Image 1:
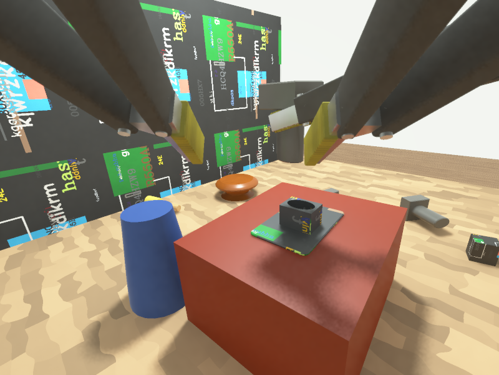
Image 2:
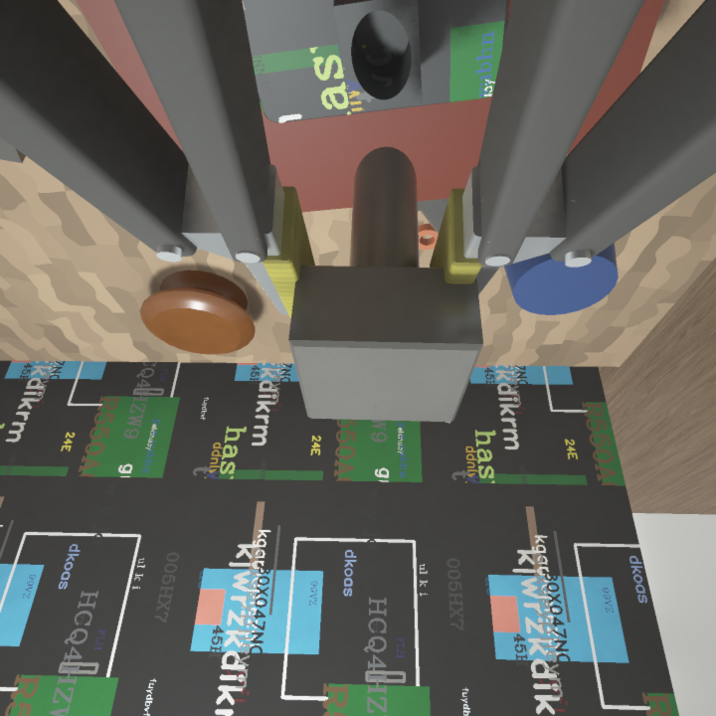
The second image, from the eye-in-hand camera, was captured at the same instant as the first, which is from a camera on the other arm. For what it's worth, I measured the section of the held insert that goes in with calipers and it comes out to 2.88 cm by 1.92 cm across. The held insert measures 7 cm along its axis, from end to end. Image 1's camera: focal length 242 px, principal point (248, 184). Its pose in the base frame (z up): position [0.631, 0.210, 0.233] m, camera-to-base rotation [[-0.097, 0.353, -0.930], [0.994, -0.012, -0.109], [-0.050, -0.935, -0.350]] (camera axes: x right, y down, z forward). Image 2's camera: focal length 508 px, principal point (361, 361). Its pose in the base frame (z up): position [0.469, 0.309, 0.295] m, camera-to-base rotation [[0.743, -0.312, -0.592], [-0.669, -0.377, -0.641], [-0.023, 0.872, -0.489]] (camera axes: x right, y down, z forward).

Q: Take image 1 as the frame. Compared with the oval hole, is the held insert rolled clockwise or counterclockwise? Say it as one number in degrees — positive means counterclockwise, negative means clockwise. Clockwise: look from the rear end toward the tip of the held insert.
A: -8
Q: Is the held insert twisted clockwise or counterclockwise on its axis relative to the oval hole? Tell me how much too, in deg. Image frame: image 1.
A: Clockwise, 8 deg
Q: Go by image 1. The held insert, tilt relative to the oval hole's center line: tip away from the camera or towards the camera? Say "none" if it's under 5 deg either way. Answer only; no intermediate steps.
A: none
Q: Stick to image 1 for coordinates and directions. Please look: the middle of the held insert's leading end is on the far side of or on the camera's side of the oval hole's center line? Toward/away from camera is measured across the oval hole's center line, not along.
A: Far side
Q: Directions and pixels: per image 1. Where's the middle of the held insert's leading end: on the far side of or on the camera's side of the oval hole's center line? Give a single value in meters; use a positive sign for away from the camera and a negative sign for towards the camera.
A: 0.0065
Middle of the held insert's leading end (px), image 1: (289, 160)
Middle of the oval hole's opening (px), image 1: (300, 204)
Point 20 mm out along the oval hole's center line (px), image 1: (301, 185)
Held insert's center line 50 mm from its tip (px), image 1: (290, 106)
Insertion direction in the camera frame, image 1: [0.05, 0.94, 0.35]
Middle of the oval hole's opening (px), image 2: (381, 58)
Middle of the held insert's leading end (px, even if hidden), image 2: (385, 184)
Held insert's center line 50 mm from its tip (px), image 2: (383, 319)
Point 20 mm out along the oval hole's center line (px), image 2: (381, 96)
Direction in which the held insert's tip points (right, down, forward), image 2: [0.03, -0.87, 0.49]
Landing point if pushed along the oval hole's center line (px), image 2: (385, 96)
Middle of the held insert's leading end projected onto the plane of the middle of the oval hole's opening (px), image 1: (289, 201)
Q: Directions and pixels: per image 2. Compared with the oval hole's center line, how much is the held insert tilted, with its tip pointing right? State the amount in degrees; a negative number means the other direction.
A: 0
